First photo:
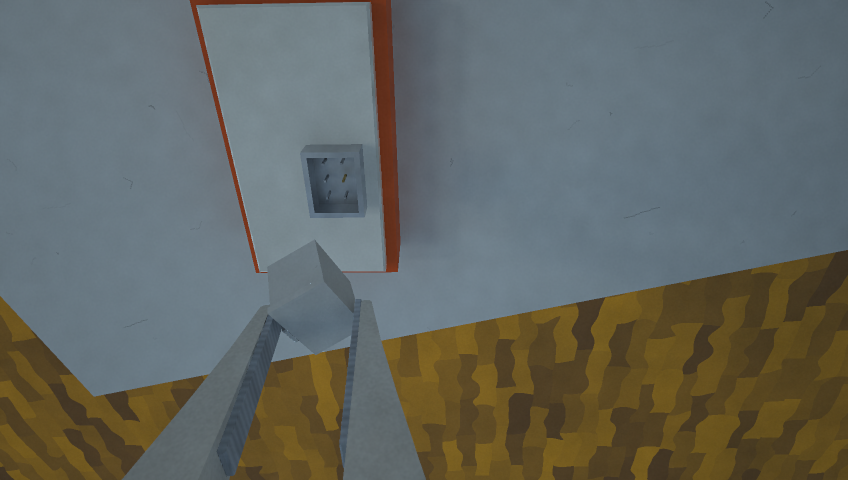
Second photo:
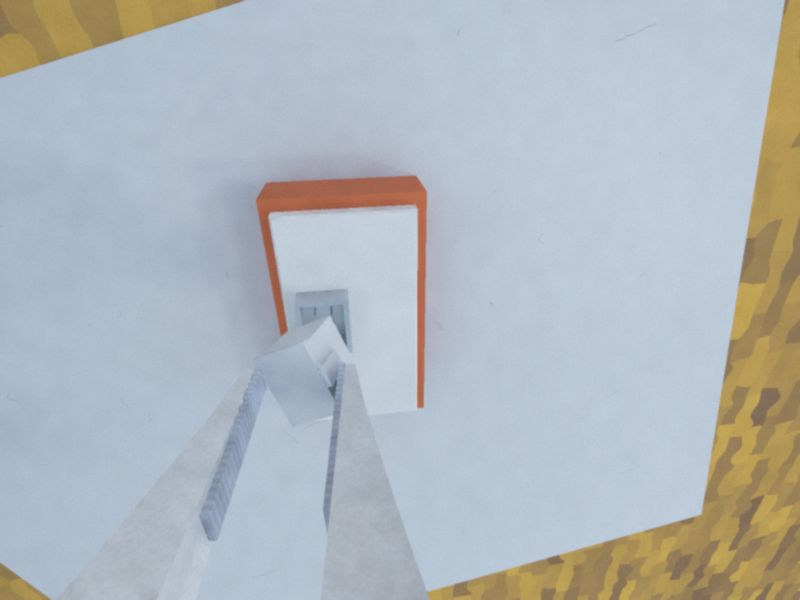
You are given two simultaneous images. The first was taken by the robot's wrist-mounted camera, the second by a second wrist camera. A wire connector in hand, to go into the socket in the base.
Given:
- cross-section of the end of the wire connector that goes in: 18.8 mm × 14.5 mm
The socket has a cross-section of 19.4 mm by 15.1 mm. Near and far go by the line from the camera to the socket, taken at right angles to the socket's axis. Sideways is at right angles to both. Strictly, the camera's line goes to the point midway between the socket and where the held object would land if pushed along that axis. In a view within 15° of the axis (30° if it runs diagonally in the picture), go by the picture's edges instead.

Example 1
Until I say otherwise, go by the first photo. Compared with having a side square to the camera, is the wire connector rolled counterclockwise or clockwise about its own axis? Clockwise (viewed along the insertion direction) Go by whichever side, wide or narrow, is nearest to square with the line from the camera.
counterclockwise

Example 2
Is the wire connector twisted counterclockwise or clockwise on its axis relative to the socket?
counterclockwise

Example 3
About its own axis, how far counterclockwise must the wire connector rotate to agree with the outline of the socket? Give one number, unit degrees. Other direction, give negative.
-24

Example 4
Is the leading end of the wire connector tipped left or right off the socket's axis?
left

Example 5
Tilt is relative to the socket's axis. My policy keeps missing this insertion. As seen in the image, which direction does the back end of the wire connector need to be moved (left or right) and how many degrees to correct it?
Left, 20 degrees

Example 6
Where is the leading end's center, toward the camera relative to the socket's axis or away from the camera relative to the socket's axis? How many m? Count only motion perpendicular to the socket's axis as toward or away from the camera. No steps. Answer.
0.0123 m away

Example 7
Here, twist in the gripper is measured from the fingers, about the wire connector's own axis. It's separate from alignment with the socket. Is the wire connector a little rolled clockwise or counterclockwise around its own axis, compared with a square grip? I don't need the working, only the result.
counterclockwise
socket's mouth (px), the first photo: (333, 186)
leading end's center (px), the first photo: (310, 273)
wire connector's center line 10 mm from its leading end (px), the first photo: (315, 298)
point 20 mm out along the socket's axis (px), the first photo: (320, 213)
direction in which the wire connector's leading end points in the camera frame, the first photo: [-0.31, -0.58, 0.76]
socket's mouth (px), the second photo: (324, 329)
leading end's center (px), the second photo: (324, 351)
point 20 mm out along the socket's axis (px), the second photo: (322, 363)
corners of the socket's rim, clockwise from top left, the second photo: (299, 307), (343, 304), (347, 349), (306, 352)
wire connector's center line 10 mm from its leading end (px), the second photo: (310, 370)
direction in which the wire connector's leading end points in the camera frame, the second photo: [0.20, -0.36, 0.91]
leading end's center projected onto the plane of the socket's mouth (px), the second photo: (326, 298)
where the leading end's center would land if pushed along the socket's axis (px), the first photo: (331, 221)

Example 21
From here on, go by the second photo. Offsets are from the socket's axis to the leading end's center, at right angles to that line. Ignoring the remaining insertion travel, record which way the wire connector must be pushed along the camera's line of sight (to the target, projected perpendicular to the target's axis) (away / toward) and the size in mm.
Away, 12.9 mm

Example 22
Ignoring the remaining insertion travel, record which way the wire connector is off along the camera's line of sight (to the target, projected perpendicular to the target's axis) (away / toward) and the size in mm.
Toward, 12.9 mm
